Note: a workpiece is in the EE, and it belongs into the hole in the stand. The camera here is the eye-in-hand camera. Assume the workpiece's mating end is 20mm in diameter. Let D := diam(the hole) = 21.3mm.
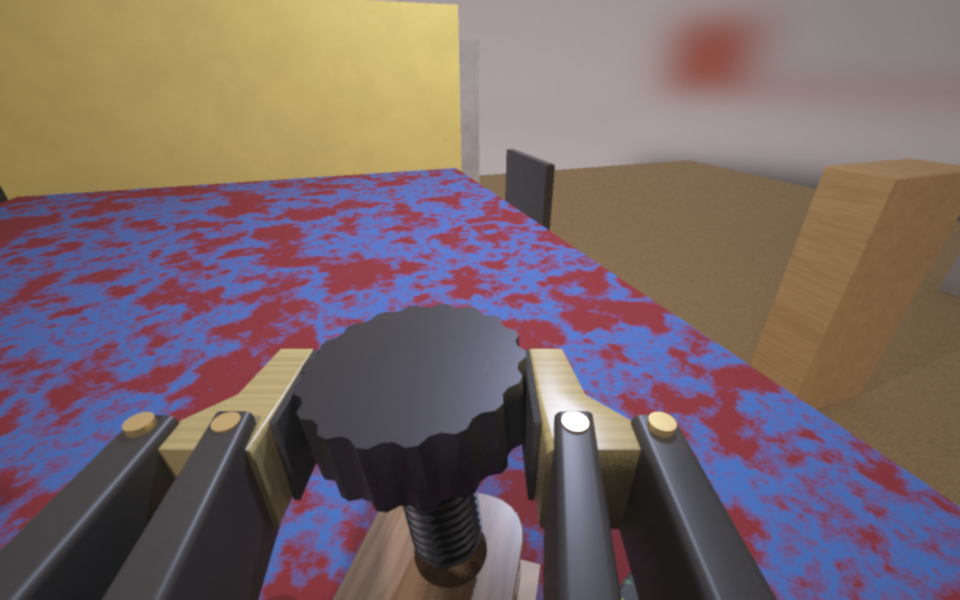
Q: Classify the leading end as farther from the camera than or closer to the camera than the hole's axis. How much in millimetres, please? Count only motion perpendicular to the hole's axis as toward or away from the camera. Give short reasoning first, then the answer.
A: Leading end at (448, 534), hole at (450, 548)
Gap along the axis ≈ 7.6 mm
Pushed straight in, it lands at (449, 550)
Its miss has a component of 1.2 px closer to the camera
Scale that way ≈ 3.43 px/mm
Offset = 1.2 / 3.43 = 0.3 mm
=> 0.3 mm closer
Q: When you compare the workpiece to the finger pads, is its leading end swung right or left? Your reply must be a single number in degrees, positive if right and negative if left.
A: 5
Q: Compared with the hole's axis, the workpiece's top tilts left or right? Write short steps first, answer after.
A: Leading end at (448, 534)
50 mm back along its center line: (420, 398)
If it were straight, that would be at (439, 397)
The difference has a component of 19.6 px left
At about 4.5 px/mm, that's 19.6 / 4.5 = 4.4 mm
Its top leans asin(4.4 / 50) = 5° that way, so its leading end points right
=> left
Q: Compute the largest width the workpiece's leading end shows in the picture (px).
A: 67
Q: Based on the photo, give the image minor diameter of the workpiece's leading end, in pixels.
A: 59
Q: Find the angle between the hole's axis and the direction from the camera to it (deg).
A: 31
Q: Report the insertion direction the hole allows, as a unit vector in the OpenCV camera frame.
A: [0.00, 0.88, 0.47]
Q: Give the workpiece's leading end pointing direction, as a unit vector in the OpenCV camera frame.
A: [0.09, 0.88, 0.48]
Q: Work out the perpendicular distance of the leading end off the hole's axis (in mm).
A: 0.6
